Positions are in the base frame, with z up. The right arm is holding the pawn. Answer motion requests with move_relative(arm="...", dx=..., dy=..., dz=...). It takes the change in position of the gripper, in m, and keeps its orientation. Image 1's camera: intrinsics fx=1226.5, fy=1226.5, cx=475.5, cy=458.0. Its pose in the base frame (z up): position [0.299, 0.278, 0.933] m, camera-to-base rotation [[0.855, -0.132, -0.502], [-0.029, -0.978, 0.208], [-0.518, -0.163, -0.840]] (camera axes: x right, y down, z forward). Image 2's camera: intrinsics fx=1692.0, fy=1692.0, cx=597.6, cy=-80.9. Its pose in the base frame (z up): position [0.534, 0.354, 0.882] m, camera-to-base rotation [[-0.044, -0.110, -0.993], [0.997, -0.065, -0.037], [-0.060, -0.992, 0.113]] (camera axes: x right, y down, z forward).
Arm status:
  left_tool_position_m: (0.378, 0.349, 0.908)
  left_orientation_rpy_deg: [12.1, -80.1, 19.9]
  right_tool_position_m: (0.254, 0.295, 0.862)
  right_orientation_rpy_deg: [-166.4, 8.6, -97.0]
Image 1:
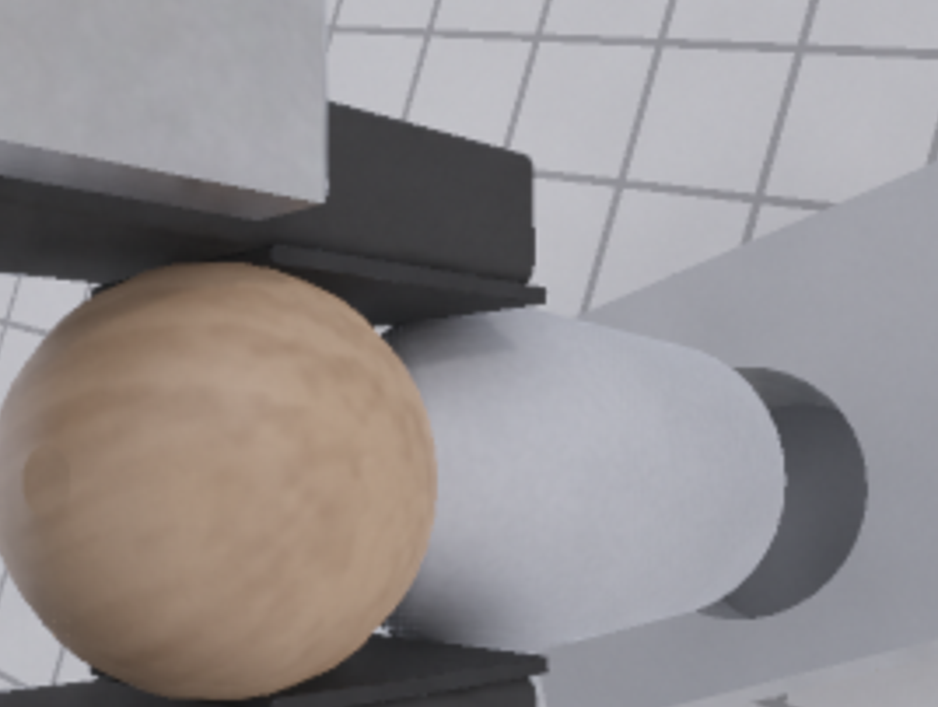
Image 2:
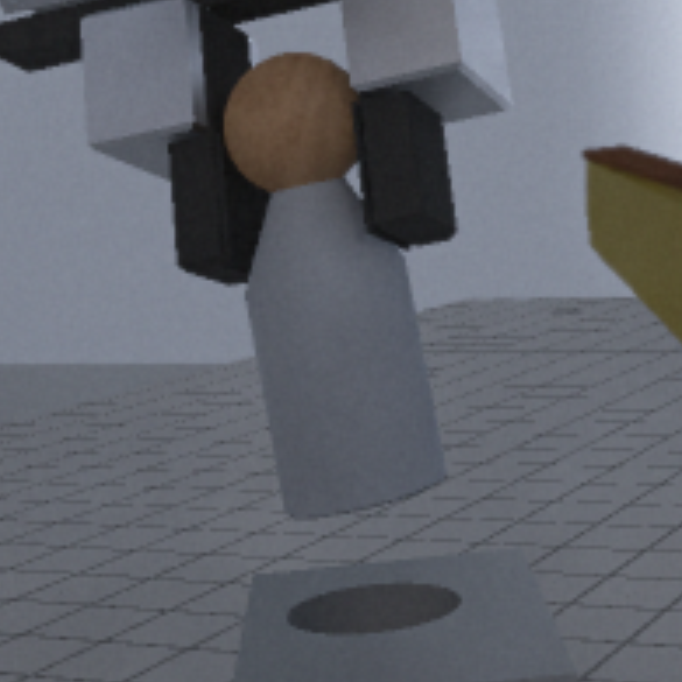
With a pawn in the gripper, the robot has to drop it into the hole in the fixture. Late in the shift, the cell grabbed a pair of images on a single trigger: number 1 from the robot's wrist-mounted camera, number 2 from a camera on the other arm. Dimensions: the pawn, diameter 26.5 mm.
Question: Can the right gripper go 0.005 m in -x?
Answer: move_relative(arm="right", dx=-0.005, dy=0.000, dz=0.000)
